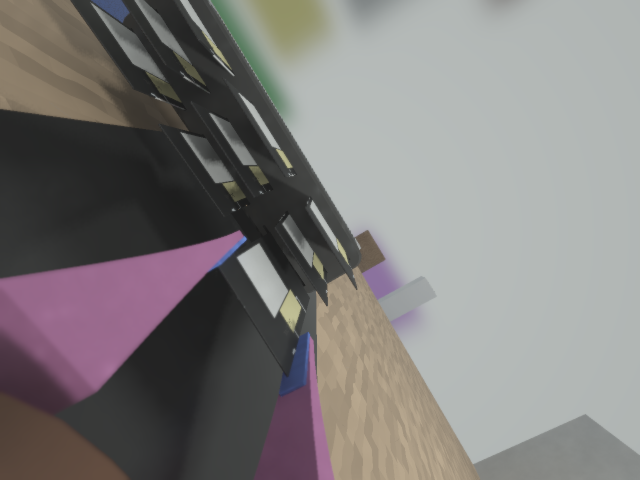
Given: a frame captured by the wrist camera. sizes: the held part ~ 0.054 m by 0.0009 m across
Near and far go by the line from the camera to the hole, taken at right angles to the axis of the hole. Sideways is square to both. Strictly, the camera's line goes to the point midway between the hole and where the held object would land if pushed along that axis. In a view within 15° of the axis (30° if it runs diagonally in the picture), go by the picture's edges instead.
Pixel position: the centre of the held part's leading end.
(289, 265)

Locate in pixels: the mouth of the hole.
(284, 256)

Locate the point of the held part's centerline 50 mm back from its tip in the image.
(273, 290)

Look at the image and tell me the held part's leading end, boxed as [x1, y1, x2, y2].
[270, 233, 309, 296]

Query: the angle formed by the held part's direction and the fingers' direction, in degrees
6°

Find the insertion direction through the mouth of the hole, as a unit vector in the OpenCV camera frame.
[0.00, -0.23, 0.97]

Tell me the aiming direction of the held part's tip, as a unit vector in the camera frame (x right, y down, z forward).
[0.06, -0.14, 0.99]

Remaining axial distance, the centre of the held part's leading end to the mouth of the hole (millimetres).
12.4 mm

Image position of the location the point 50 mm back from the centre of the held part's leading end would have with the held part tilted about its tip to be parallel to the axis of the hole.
(279, 298)

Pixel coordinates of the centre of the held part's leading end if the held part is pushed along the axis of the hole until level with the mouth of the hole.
(291, 259)

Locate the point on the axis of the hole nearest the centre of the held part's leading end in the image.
(282, 262)

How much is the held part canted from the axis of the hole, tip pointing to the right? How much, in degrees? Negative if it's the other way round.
5

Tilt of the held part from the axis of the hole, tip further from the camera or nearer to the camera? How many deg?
further, 4°

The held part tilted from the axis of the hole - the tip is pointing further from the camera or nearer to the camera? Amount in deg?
further, 4°

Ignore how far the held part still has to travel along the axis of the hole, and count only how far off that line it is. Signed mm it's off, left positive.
-5.8 mm

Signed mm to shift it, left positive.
5.8 mm
